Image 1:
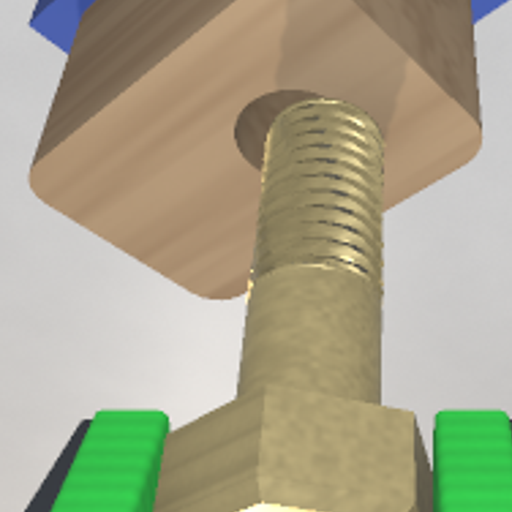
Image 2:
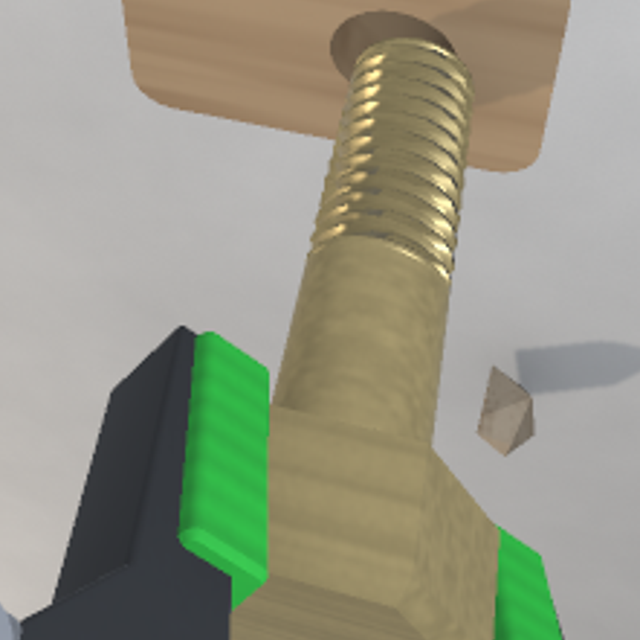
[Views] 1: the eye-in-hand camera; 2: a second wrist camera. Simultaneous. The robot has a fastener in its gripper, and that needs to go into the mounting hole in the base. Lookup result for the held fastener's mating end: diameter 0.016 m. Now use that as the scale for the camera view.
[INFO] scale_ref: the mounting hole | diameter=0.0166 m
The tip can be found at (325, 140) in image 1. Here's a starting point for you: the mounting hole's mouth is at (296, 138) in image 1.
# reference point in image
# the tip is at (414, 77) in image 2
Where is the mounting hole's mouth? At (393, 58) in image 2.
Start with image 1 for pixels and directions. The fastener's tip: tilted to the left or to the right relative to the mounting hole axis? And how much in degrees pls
0 degrees

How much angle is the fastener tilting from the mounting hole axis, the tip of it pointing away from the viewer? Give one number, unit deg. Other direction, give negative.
0

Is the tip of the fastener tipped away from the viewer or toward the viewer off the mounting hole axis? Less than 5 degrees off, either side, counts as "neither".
neither

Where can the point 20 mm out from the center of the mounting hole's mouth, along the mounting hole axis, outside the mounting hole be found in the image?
(286, 251)

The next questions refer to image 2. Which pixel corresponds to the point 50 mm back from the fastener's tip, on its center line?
(334, 515)

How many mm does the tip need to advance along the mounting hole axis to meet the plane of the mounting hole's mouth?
0 mm

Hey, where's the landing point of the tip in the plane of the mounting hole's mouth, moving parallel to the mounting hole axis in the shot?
(414, 76)

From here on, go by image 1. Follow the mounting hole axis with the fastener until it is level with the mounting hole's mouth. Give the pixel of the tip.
(325, 139)

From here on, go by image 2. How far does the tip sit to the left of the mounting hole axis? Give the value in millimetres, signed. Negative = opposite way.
-3

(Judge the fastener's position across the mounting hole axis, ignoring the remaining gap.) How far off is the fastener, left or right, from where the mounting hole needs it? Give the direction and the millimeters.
3 mm right
